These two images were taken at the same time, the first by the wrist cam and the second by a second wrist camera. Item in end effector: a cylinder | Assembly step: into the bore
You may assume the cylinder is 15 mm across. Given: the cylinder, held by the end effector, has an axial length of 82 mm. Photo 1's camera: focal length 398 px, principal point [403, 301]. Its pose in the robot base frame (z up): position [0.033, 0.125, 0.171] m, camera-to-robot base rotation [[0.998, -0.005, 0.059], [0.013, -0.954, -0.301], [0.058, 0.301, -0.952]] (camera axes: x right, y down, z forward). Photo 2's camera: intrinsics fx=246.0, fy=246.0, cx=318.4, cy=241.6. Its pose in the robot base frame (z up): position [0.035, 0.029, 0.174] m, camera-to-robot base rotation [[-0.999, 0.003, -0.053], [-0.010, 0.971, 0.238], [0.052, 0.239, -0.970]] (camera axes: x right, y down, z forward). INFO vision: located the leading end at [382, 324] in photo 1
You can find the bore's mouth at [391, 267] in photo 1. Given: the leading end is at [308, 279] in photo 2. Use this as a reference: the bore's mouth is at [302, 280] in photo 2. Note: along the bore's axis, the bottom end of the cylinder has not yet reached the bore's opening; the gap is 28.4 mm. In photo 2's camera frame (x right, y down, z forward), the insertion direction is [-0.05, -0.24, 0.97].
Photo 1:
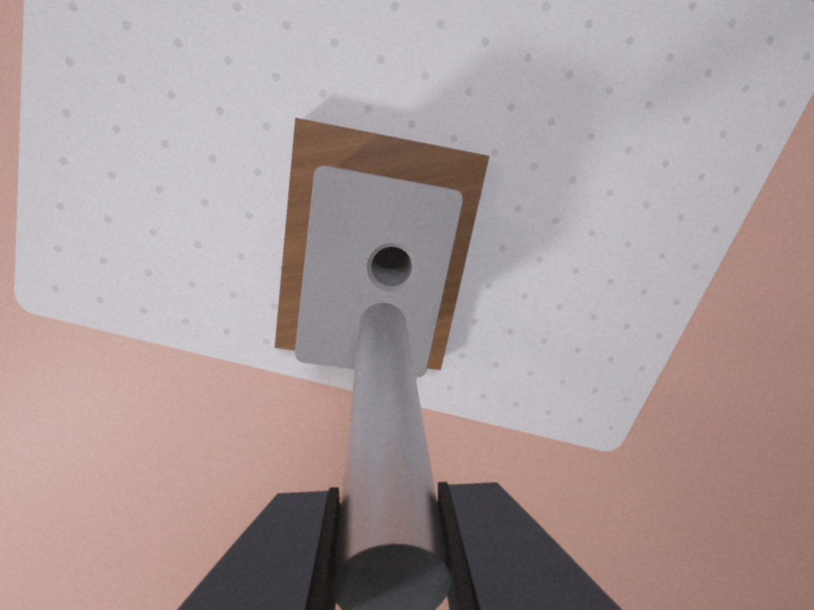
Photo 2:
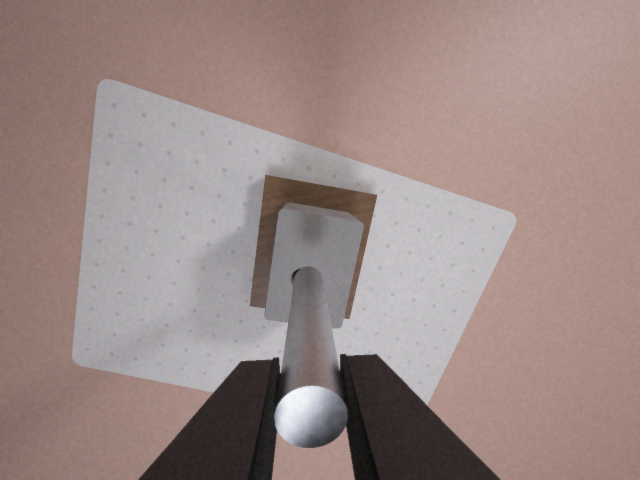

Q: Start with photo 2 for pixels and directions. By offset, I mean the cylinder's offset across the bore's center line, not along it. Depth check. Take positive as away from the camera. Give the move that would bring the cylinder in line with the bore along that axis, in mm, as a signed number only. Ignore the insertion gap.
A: +12.3
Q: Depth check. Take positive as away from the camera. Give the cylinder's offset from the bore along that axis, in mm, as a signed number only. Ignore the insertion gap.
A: -12.3
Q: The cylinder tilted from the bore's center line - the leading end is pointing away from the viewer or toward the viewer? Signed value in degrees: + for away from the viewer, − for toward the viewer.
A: 2.7
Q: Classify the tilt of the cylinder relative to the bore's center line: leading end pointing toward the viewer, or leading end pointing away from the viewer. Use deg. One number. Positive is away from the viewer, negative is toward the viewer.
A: 2.7
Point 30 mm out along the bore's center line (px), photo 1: [394, 289]
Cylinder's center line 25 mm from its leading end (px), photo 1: [384, 363]
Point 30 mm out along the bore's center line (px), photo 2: [301, 302]
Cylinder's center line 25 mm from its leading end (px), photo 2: [309, 299]
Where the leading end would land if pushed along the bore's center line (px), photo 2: [308, 262]
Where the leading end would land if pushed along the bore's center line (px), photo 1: [382, 298]
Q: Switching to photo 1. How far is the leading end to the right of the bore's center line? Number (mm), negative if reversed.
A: -4.6
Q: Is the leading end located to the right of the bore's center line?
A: No
